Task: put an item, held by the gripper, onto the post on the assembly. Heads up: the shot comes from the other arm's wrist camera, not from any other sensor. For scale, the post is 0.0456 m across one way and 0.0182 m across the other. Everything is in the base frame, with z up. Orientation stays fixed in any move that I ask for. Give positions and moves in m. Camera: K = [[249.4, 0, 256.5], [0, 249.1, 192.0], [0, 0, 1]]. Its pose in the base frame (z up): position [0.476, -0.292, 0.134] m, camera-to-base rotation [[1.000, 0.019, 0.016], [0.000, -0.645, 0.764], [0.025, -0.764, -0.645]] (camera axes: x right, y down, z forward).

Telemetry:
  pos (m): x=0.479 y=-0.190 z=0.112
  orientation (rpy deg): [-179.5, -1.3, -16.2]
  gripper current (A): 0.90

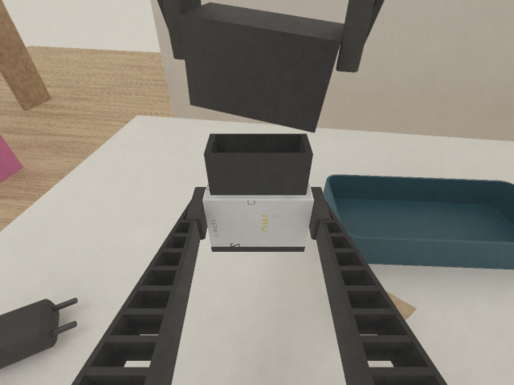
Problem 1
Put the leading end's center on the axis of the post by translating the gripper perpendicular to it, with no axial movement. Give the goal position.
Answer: x=0.479 y=-0.196 z=0.112

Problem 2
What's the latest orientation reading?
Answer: [-179.5, -1.3, -16.2]

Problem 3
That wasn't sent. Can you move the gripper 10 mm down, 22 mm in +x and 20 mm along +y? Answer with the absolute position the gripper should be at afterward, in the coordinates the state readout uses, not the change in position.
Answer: x=0.501 y=-0.170 z=0.102
